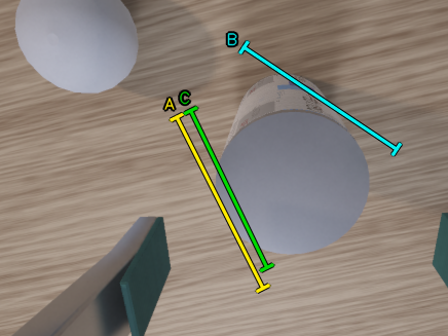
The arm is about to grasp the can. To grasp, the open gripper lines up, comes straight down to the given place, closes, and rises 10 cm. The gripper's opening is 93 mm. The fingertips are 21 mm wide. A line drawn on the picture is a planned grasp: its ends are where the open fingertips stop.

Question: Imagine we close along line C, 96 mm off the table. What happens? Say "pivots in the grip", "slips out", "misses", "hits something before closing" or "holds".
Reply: slips out
